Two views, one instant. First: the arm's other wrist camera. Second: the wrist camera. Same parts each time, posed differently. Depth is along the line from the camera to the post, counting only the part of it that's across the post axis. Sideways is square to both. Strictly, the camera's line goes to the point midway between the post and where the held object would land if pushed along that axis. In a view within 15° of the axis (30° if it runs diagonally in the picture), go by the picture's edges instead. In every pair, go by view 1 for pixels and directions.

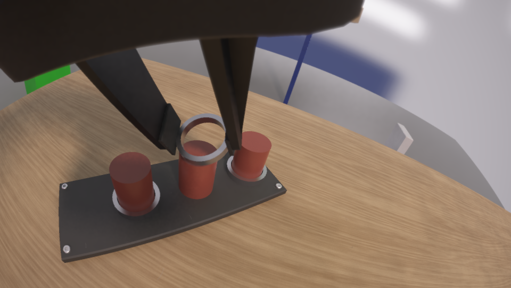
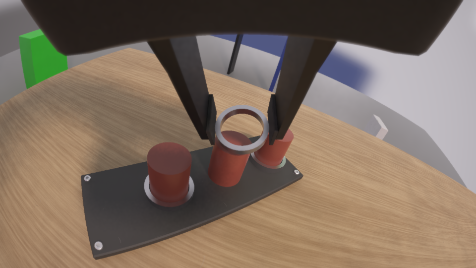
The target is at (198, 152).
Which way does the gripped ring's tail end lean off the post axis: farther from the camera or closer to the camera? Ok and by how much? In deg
22 degrees closer

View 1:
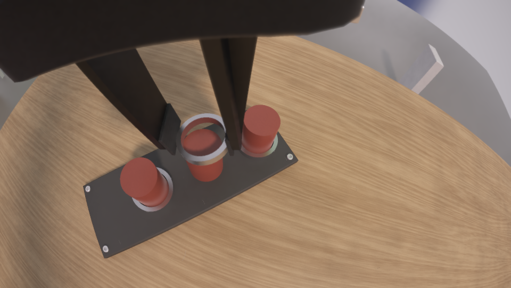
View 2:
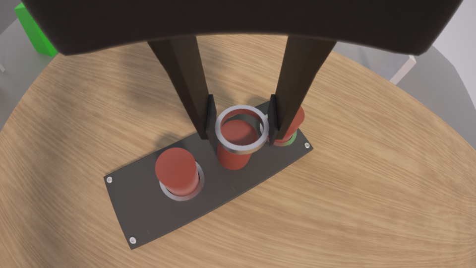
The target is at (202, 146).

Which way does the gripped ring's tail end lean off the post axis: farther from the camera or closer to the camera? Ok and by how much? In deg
5 degrees farther

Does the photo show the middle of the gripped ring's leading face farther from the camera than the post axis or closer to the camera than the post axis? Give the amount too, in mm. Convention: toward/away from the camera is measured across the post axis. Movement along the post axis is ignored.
1.3 mm farther

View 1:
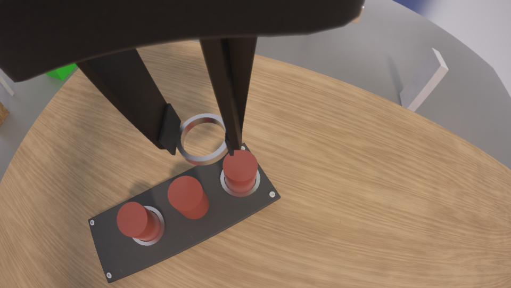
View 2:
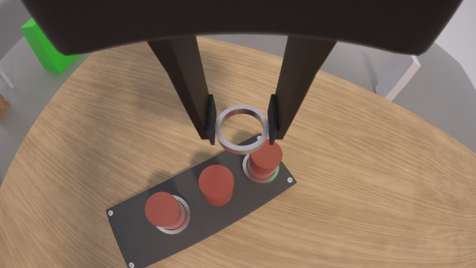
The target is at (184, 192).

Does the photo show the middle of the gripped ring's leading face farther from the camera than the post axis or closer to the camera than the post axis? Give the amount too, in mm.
12.4 mm farther

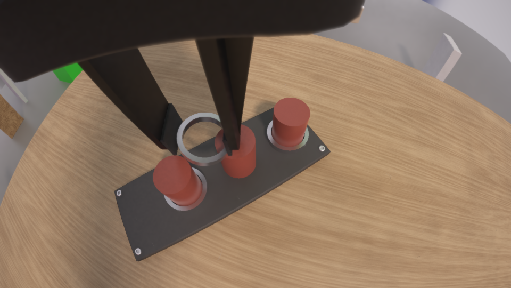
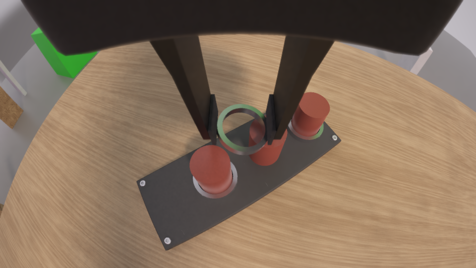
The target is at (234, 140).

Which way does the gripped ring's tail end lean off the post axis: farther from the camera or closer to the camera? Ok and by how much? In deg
8 degrees closer

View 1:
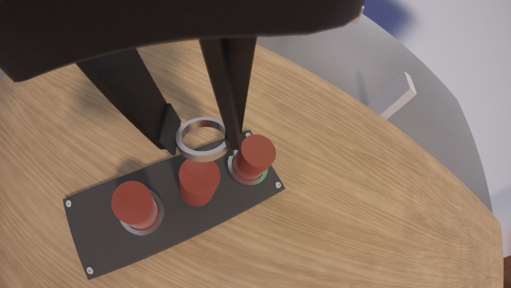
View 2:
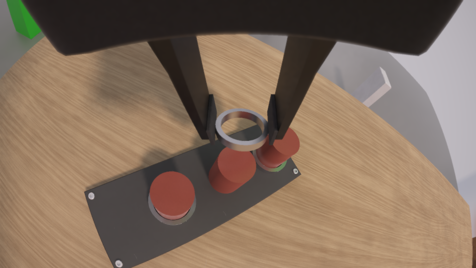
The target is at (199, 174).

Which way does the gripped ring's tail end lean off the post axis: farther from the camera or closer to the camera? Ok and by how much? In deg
15 degrees farther

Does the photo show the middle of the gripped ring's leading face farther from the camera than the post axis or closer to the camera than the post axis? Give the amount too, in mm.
17.4 mm farther
